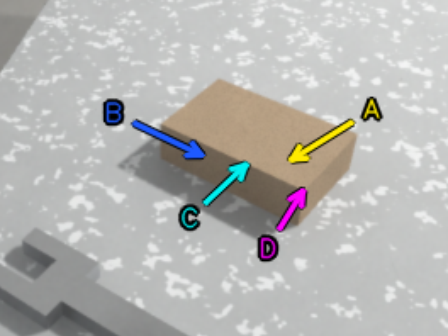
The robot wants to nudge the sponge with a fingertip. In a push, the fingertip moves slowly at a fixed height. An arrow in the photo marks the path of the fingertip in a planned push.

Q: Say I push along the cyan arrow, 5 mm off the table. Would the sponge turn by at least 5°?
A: No
